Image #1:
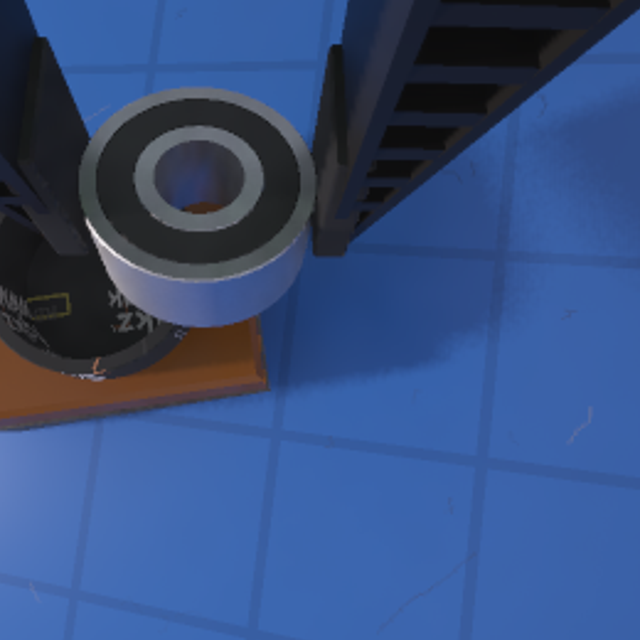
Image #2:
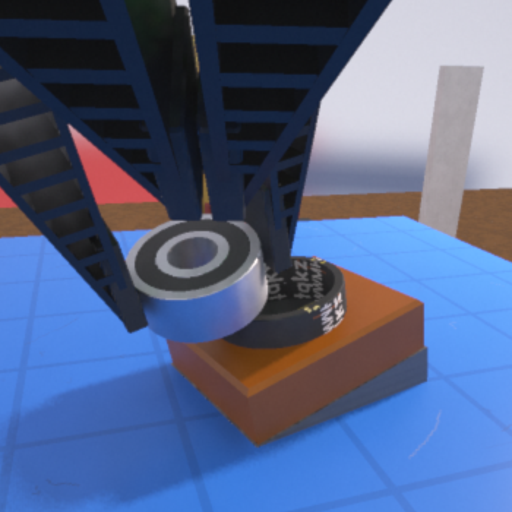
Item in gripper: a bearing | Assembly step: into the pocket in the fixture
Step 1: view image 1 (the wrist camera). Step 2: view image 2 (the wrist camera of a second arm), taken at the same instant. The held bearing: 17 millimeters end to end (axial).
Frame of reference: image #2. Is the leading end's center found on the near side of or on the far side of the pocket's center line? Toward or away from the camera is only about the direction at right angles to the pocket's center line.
near side
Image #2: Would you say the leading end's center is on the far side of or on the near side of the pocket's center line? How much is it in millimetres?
11 mm to the near side
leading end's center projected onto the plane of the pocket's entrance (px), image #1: [209, 245]
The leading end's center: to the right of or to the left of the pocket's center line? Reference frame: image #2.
left
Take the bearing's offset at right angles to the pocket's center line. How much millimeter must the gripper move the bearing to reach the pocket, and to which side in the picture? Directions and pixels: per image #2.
23 mm to the right
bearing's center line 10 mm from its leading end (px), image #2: [197, 270]
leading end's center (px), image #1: [204, 234]
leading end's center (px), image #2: [204, 295]
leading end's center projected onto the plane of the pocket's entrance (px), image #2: [208, 313]
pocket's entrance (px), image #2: [274, 284]
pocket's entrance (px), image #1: [85, 262]
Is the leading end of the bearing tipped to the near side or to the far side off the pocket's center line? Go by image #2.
far side
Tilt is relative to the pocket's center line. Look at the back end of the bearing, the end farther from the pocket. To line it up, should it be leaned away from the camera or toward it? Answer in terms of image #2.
Away
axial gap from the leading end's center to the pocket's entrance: 6 mm
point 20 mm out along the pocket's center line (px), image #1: [43, 224]
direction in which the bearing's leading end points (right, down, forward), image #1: [-0.07, 0.35, 0.93]
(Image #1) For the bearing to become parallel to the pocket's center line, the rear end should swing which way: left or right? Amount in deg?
4.7° left
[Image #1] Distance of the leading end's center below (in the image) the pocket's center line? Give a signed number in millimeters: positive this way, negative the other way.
-3
